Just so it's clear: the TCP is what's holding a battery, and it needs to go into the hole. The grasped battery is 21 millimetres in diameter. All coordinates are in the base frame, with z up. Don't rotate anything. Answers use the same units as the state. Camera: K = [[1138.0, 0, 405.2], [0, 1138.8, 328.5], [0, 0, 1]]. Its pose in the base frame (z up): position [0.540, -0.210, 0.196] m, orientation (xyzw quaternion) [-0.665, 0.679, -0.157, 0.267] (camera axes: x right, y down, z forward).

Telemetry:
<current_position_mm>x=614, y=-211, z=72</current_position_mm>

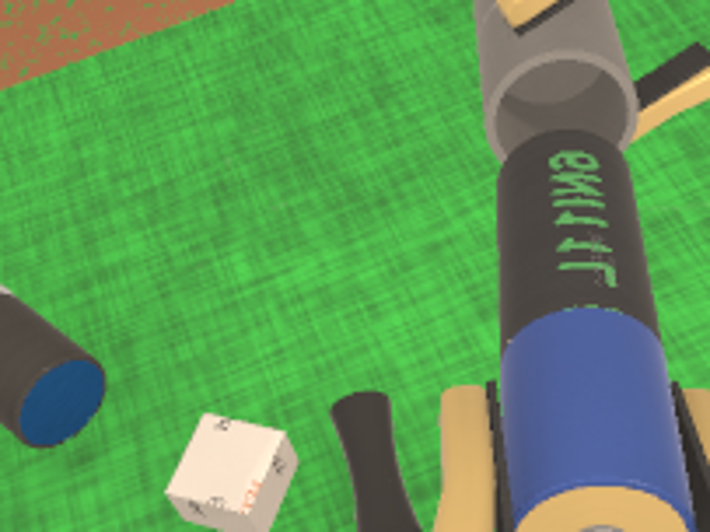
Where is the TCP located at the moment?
x=614, y=-211, z=72
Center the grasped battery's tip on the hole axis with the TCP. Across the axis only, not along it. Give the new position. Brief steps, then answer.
Now at x=614, y=-211, z=72
Move by x=1, y=-1, z=2
x: 614 + 1 = 615
y: -211 - 1 = -212
z: 72 + 2 = 74
So: x=615, y=-212, z=74
